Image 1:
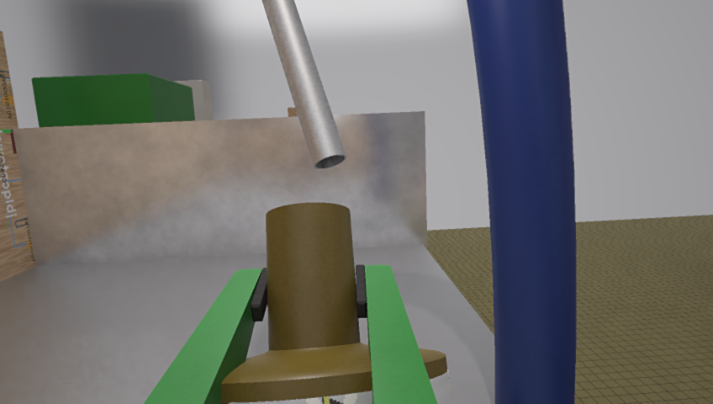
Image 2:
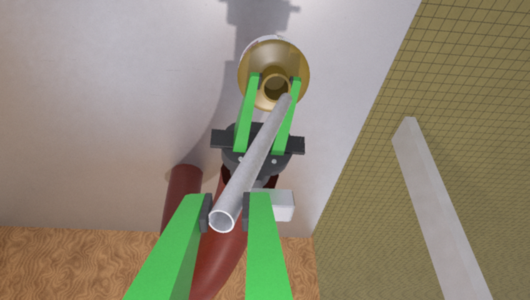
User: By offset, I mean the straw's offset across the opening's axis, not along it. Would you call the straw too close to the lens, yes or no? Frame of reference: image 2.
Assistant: No
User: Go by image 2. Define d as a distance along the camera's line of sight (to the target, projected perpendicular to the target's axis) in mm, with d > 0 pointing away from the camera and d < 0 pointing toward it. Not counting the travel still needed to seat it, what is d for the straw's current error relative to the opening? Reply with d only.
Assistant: 5.7
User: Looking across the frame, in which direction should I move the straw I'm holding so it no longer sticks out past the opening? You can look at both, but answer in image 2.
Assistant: To the left.
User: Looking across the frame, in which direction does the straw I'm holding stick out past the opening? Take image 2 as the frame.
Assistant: To the right.
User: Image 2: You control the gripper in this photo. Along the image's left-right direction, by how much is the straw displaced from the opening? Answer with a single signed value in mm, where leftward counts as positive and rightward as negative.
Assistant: -4.6 mm
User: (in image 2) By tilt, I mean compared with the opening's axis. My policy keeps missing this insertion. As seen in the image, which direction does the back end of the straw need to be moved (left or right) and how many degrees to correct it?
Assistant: Right, 13 degrees
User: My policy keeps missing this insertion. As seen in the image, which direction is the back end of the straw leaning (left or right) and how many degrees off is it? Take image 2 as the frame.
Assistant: Left, 13 degrees
